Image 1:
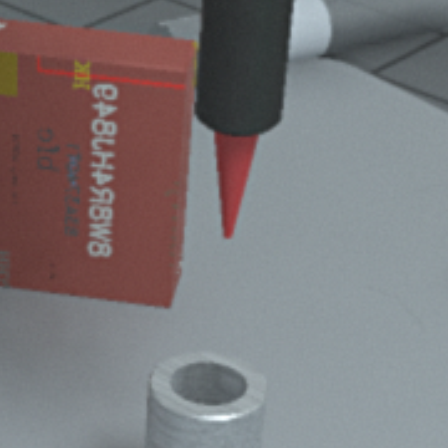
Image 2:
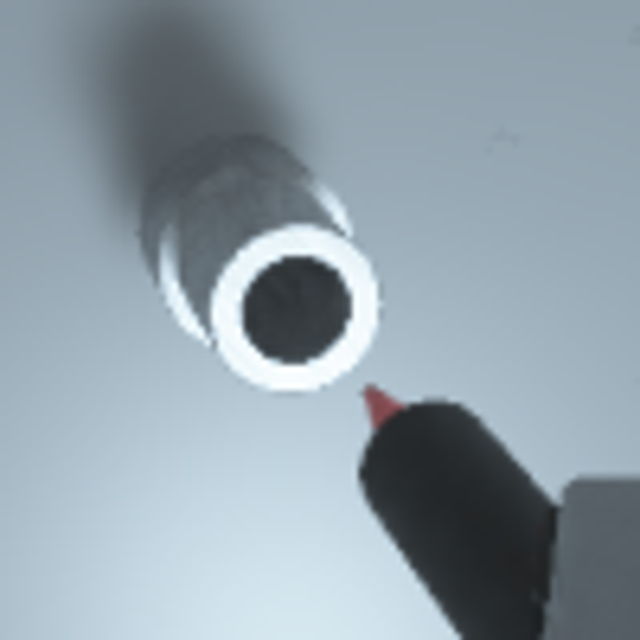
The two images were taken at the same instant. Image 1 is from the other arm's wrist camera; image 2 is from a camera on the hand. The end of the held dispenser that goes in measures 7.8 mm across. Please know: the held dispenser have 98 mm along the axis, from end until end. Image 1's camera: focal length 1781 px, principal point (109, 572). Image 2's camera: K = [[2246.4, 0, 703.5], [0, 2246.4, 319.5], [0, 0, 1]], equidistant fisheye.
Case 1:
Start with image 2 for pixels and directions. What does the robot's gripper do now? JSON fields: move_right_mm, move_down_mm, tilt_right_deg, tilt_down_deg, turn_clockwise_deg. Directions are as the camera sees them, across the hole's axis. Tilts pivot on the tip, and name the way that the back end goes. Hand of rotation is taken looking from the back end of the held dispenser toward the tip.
{"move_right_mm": -1.0, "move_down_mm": 0.0, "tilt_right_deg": 0, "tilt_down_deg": 0, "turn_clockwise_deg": 0}
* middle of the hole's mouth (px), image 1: (208, 383)
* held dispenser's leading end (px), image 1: (227, 236)
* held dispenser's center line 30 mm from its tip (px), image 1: (243, 58)
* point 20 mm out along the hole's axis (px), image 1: (217, 281)
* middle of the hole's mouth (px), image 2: (296, 310)
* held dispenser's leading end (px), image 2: (369, 392)
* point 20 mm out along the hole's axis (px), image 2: (339, 367)
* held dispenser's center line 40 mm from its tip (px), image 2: (489, 545)
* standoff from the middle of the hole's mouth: 28.3 mm
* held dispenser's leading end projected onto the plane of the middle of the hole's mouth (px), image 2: (305, 309)
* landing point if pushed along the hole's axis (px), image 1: (214, 383)
